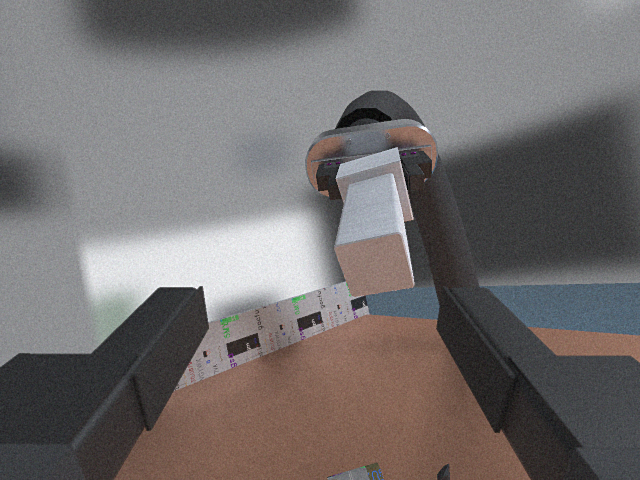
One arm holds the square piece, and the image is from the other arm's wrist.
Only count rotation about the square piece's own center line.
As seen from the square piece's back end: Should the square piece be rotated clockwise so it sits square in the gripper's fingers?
No
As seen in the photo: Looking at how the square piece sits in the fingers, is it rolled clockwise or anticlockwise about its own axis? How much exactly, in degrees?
Anticlockwise, 10°
